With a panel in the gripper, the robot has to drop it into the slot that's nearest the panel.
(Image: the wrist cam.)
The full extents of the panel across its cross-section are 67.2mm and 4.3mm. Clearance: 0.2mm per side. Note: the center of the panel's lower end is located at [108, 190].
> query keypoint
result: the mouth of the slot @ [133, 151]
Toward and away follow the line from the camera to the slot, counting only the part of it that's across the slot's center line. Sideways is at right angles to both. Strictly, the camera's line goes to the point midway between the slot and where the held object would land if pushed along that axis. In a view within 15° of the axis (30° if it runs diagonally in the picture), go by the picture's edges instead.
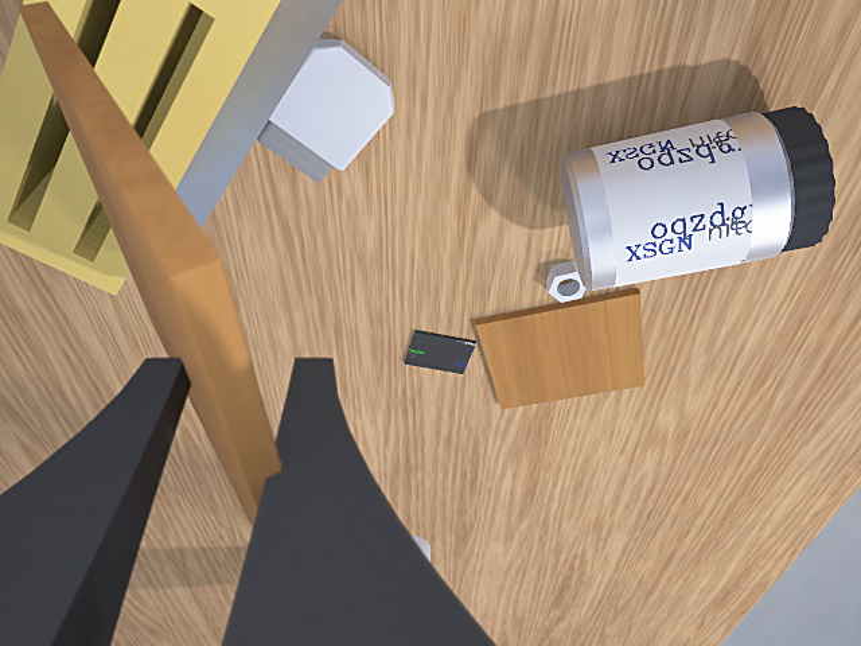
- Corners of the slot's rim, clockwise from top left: [189, 1], [215, 19], [93, 262], [72, 252]
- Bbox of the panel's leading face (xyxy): [17, 0, 169, 320]
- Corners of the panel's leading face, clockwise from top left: [17, 5], [47, 0], [169, 313], [151, 320]
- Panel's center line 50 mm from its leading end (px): [192, 347]
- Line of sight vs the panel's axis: 28 degrees
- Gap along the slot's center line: 11 mm
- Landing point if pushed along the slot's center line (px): [128, 162]
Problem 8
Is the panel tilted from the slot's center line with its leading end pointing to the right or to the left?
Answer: Left
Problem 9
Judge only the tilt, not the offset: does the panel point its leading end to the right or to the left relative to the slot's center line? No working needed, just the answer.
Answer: Left
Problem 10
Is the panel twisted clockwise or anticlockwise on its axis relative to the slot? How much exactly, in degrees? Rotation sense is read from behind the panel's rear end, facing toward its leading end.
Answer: Anticlockwise, 37 degrees
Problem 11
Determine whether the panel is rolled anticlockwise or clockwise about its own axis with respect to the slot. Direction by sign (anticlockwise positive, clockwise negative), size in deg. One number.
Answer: 37
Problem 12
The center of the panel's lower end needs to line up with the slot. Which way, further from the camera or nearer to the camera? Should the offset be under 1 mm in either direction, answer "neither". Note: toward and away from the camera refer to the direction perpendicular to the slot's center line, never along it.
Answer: Nearer
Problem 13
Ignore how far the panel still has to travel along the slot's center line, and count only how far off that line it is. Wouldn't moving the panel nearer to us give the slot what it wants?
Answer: Yes
